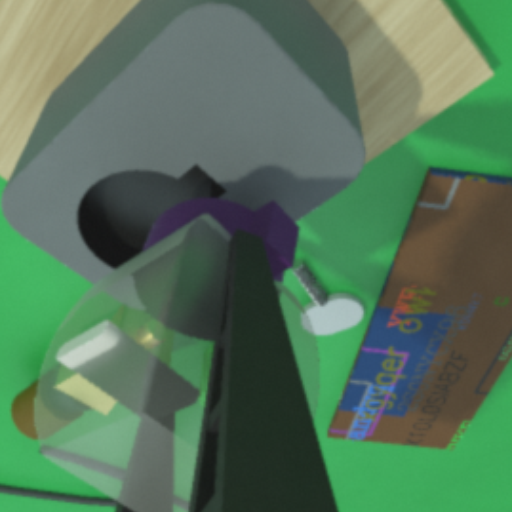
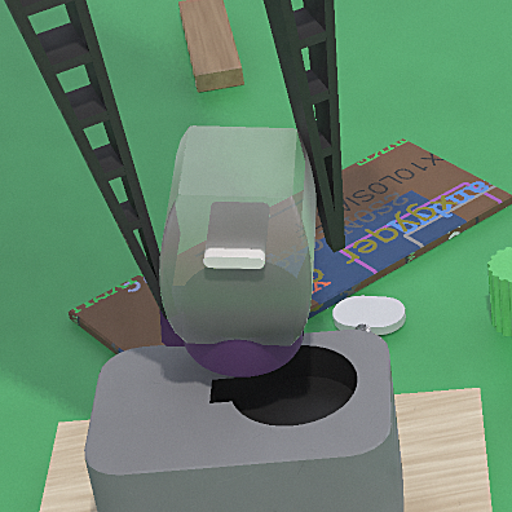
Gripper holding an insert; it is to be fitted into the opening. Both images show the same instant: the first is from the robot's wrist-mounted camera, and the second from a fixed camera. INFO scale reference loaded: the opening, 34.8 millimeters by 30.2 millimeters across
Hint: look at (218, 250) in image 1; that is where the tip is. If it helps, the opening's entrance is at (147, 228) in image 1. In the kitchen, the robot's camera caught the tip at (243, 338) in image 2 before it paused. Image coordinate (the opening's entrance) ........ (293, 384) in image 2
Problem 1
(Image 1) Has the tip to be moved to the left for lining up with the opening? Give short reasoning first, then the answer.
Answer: Tip at (218, 250), opening at (147, 228)
Gap along the axis ≈ 7.0 mm
Pushed straight in, it lands at (220, 229)
Its miss has a component of 71.8 px to the right
Scale that way ≈ 4.67 px/mm
Offset = 71.8 / 4.67 = 15.4 mm
Answer: yes
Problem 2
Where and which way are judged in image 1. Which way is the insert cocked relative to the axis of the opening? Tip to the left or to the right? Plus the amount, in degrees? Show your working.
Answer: Tip at (218, 250)
50 mm back along its center line: (155, 464)
If it were straight, that would be at (199, 464)
The difference has a component of 42.7 px to the left
At about 6.45 px/mm, that's 42.7 / 6.45 = 6.6 mm
Its rear end leans asin(6.6 / 50) = 8° that way, so its tip points to the right
Answer: 8° right
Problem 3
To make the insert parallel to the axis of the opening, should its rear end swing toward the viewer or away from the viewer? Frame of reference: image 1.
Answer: toward
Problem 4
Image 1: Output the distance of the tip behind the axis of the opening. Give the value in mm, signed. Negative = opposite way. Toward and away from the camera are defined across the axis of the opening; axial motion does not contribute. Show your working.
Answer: Image 1: tip at (218, 250), opening at (147, 228)
Image 2: tip at (243, 338), opening at (293, 384)
Let g be the gap along the axis, d the offset away from image 1's camera, and s the offset to the right in image 1
s ≈ 15.4 mm
In image 1 it looks 1.3 mm out along the axis: 0.65 g + 0.76 d - 0.06 s = 1.3
In image 2 it looks -10.2 mm across the axis (right is positive): 0.87 d - 0.5 s = -10.2
Solving: g = 6.8 mm, d = -2.9 mm
Answer: -2.9
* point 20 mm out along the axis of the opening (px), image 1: (133, 293)
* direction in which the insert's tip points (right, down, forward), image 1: [0.17, -0.71, 0.69]
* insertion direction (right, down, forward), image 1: [0.03, -0.70, 0.72]
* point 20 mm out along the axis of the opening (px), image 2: (283, 316)
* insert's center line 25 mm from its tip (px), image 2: (241, 256)
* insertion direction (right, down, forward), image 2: [0.09, 0.84, 0.54]
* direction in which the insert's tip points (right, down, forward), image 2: [-0.03, 0.80, 0.60]
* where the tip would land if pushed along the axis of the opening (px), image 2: (247, 361)
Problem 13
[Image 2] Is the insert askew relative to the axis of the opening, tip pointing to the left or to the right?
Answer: left
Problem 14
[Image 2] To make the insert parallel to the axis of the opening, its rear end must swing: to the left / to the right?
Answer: left
